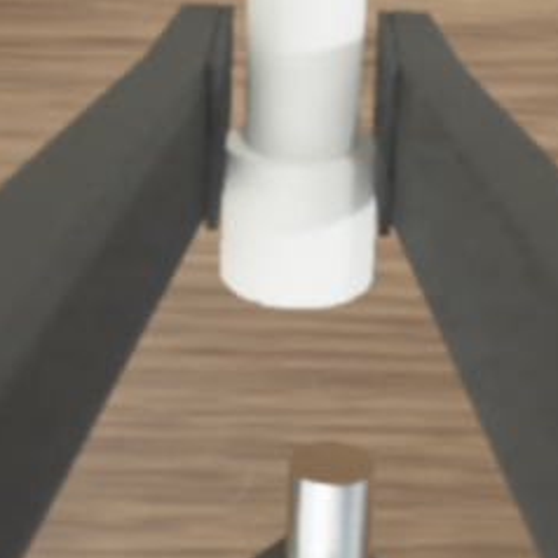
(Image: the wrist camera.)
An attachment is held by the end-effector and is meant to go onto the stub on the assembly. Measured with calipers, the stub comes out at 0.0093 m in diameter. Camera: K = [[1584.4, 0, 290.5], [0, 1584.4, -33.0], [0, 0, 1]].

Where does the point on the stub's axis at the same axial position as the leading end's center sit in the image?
(340, 262)
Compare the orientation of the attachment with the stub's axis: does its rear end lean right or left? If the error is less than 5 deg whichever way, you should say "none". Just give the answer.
none
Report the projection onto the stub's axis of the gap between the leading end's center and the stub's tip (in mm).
23.3
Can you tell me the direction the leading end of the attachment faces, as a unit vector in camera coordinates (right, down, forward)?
[-0.03, 0.97, 0.23]
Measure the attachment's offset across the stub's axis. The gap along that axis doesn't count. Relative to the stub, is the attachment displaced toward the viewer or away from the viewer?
Toward the viewer
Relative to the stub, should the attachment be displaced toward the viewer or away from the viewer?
Away from the viewer
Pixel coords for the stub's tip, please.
(331, 463)
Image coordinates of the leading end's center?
(296, 275)
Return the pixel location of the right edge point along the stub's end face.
(374, 465)
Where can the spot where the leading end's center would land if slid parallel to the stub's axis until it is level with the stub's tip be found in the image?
(288, 480)
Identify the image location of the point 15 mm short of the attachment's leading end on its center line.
(301, 136)
